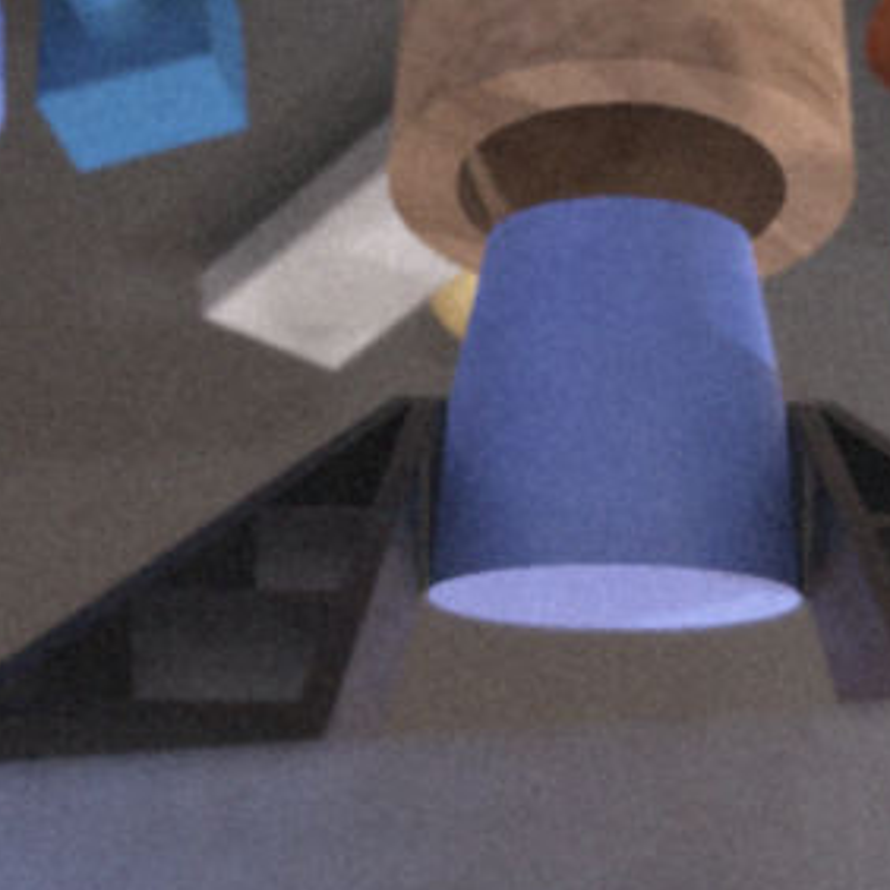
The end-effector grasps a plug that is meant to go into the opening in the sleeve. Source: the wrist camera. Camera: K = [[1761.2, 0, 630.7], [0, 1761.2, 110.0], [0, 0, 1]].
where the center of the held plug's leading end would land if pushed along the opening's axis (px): [618, 205]
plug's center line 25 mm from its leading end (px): [614, 589]
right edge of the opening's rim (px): [786, 195]
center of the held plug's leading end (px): [618, 246]
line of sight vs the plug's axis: 69°
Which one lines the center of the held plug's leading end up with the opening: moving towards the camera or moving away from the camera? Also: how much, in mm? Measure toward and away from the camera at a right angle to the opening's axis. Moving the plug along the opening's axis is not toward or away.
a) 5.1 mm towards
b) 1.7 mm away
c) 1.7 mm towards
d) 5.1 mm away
c
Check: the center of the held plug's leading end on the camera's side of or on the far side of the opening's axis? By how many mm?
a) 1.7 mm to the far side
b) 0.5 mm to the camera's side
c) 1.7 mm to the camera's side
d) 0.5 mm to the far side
a
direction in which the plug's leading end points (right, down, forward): [0.01, -0.91, 0.42]
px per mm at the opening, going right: 13.4
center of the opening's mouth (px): [621, 193]
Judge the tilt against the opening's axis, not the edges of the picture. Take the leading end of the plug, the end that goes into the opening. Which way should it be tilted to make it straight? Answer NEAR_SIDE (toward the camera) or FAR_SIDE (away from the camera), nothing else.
FAR_SIDE
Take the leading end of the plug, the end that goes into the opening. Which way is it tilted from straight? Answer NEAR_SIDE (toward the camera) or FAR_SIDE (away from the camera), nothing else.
NEAR_SIDE
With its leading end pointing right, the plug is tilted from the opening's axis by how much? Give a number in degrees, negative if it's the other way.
0
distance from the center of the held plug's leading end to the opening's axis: 1.7 mm
